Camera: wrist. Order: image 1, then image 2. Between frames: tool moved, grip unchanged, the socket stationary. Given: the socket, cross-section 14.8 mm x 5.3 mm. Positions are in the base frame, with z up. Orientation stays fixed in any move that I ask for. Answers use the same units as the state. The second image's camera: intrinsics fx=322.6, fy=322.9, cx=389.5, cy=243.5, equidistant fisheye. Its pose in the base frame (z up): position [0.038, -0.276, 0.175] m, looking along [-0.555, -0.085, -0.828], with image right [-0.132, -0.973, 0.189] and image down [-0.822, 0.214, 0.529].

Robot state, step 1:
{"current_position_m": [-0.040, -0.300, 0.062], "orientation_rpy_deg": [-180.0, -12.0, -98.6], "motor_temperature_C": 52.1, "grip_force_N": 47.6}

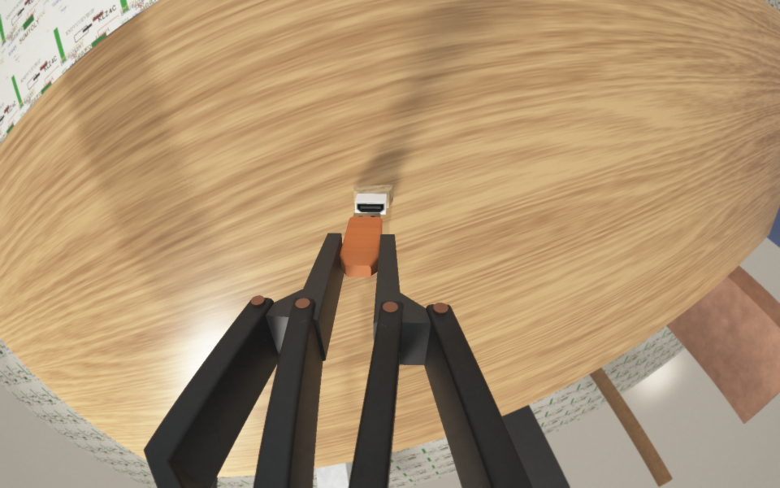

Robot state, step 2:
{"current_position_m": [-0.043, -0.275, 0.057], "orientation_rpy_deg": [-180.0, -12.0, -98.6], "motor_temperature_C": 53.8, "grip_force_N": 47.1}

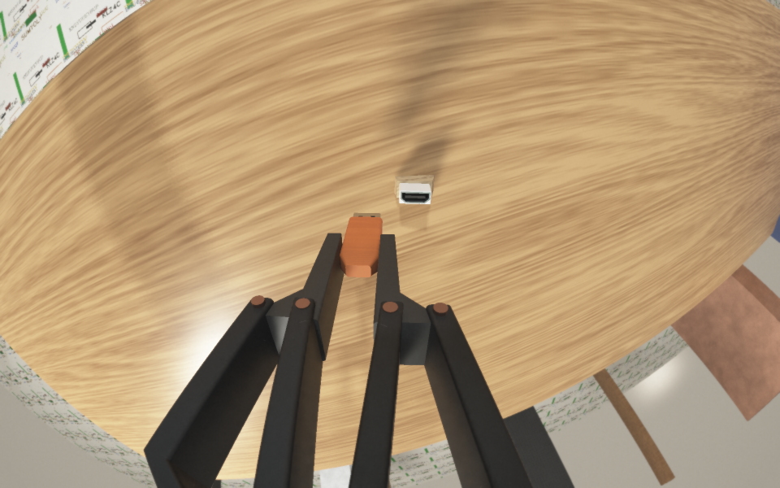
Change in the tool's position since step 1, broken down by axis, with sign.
[-0.003, 0.025, -0.005]
